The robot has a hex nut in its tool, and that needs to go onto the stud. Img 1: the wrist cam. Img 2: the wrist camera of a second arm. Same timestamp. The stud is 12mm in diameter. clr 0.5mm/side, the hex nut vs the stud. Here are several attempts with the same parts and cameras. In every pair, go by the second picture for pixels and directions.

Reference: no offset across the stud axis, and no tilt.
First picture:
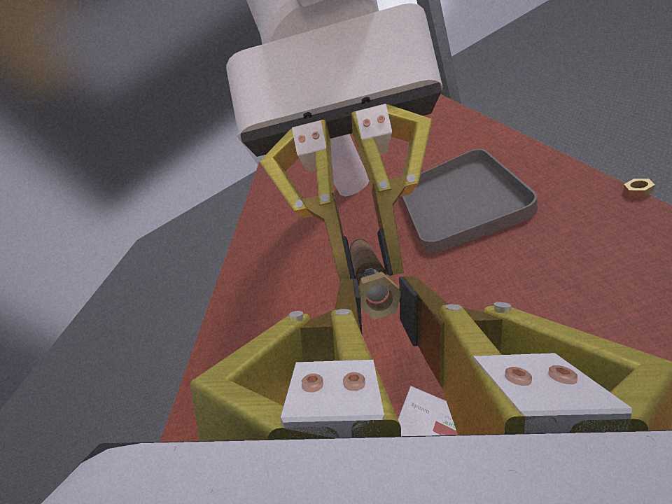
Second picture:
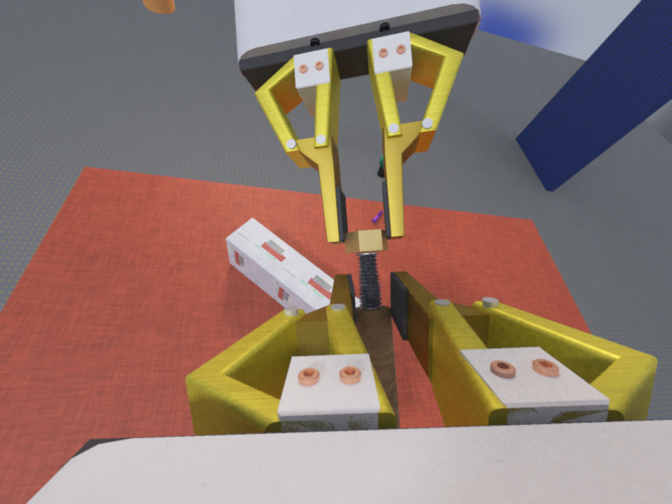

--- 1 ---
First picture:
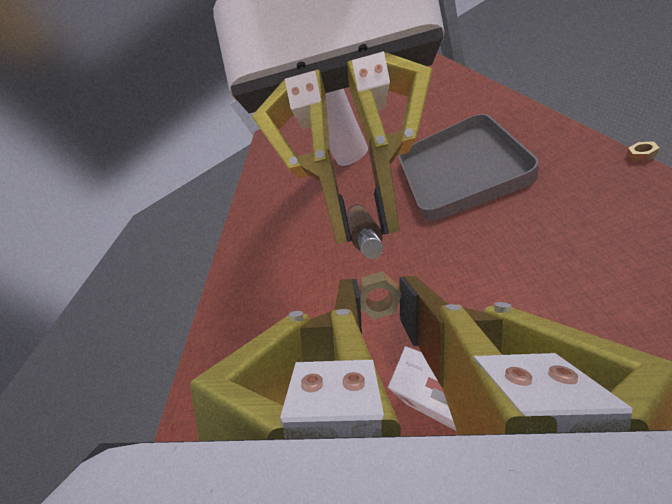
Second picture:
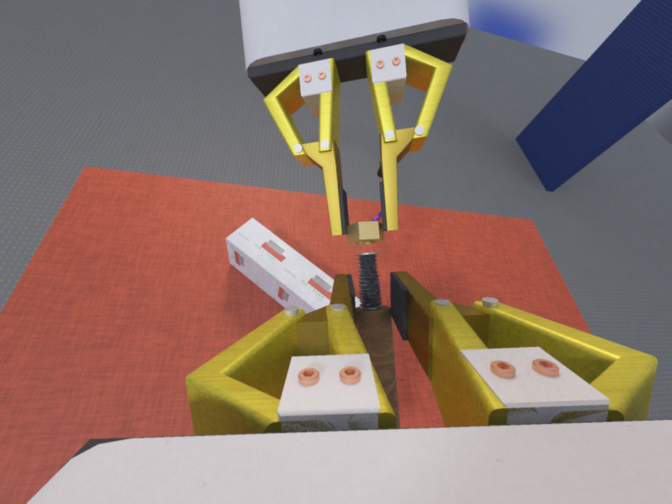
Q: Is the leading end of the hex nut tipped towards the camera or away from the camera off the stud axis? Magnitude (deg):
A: Towards, 5°
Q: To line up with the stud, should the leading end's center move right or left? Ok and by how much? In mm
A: Right, 0.1 mm
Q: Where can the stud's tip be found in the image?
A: (367, 253)
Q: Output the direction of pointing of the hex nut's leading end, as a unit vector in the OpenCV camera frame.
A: [0.06, 0.99, -0.13]
